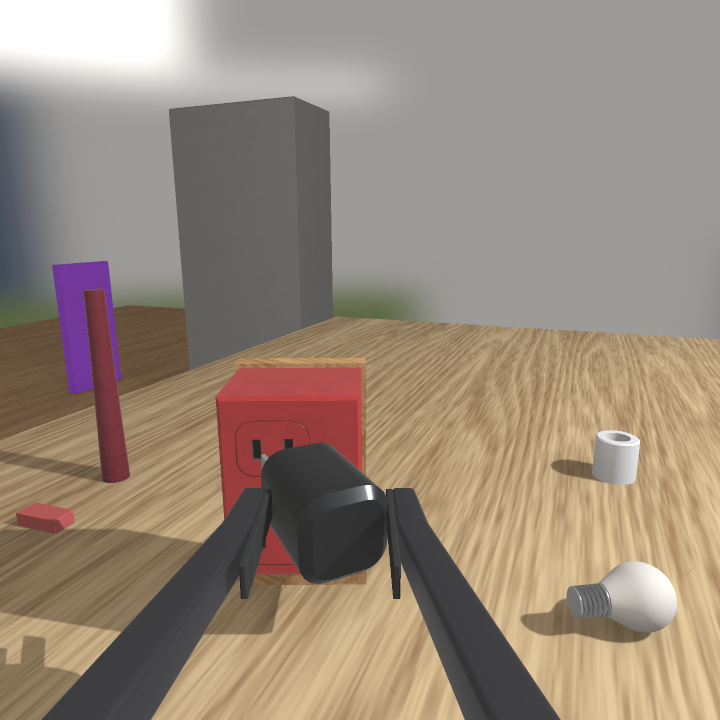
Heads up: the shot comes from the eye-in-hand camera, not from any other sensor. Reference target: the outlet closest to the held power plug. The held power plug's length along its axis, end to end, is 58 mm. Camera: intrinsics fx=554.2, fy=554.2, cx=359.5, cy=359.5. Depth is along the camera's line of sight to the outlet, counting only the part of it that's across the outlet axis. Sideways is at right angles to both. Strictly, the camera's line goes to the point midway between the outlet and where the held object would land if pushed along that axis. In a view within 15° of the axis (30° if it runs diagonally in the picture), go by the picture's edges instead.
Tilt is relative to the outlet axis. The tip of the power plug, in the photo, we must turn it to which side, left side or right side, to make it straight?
right
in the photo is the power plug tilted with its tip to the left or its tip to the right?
left
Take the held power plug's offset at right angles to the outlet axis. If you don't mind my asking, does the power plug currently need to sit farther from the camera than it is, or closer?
farther
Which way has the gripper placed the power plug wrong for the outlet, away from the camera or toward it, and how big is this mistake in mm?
Toward the camera, 6.0 mm.
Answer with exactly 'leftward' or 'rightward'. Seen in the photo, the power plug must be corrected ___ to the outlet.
leftward
